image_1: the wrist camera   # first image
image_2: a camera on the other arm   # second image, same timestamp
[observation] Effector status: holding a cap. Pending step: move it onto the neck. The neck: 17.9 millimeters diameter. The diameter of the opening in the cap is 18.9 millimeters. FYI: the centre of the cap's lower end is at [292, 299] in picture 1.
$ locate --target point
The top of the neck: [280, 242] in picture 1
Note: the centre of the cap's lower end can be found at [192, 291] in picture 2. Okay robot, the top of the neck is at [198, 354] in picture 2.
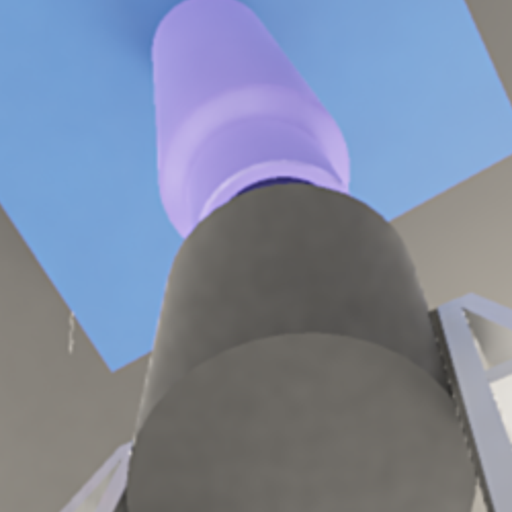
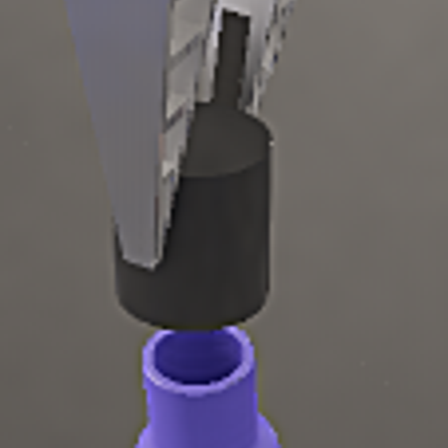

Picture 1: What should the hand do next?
Swing the cap's rear end 7° right, pivoting on its leading end. Move the cap 0.7 mm right. Then slide it straight on.
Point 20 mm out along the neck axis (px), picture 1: [312, 332]
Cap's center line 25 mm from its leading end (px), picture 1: [303, 481]
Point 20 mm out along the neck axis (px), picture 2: [188, 254]
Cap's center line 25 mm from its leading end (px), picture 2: [190, 141]
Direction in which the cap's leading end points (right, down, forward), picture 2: [-0.07, 0.74, 0.67]
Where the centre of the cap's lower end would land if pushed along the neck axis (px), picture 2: [198, 351]
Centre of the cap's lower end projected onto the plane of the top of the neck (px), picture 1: [275, 247]
